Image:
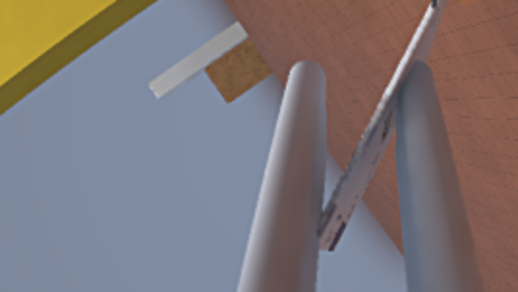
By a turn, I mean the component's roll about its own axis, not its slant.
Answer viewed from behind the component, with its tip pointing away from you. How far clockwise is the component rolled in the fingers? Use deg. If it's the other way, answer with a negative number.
27.1
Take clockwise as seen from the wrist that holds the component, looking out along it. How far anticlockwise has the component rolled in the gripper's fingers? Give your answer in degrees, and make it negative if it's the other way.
-27.1
